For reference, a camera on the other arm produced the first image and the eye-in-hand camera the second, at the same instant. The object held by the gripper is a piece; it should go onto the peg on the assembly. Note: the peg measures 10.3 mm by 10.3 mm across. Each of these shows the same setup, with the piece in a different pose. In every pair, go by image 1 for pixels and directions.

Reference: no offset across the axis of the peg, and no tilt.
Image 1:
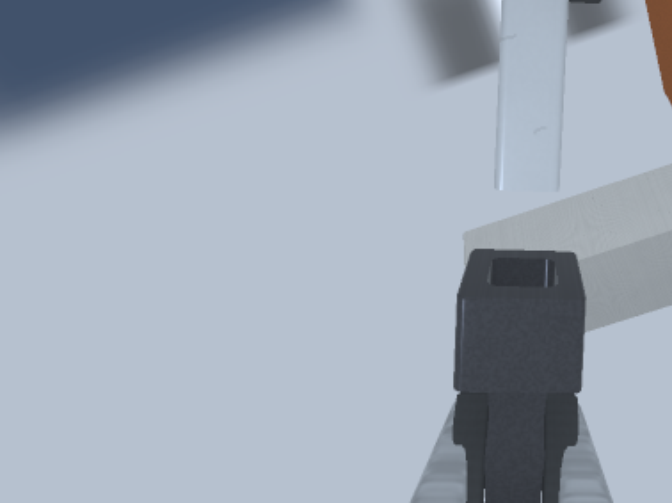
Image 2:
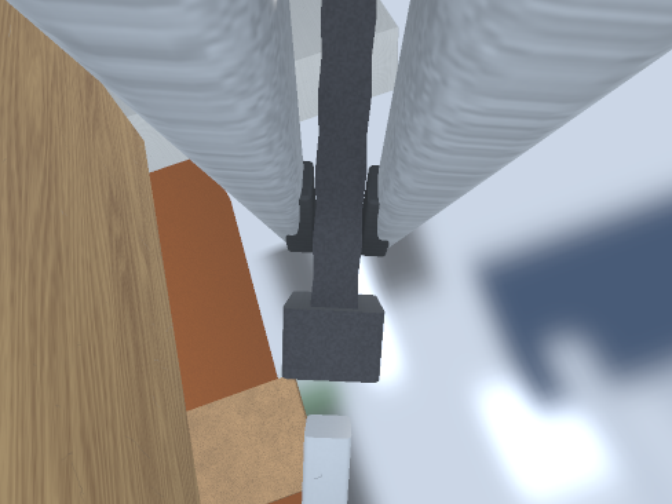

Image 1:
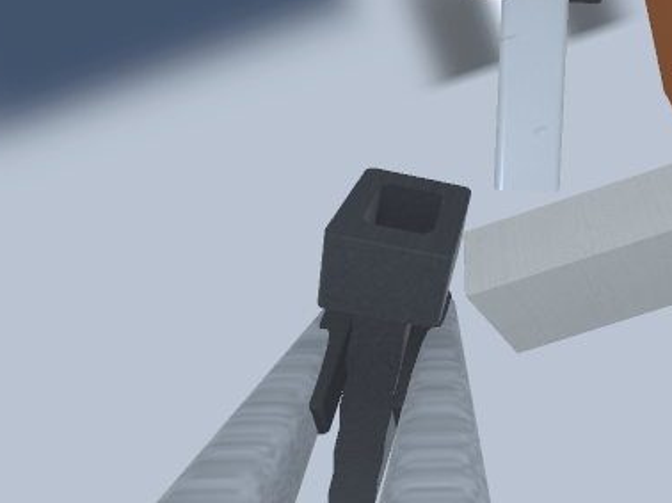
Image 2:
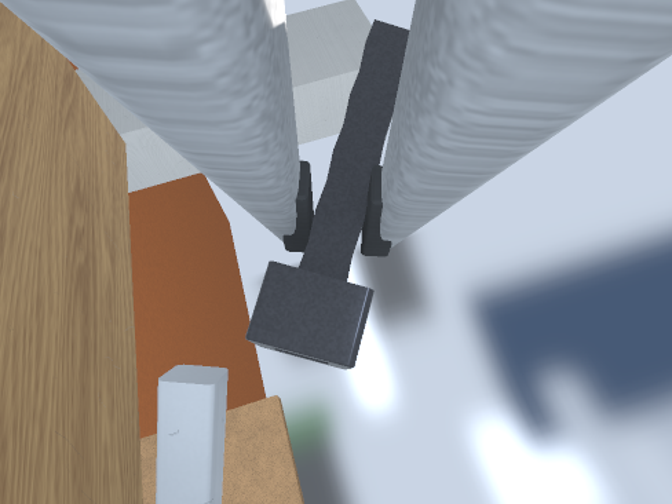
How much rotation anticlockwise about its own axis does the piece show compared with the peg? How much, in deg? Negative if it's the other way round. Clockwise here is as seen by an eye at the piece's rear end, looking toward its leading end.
0
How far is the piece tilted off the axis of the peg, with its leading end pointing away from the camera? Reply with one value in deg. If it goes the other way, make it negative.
-20
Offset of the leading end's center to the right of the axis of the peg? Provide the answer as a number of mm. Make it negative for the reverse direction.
-19
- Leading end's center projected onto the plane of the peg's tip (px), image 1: (407, 177)
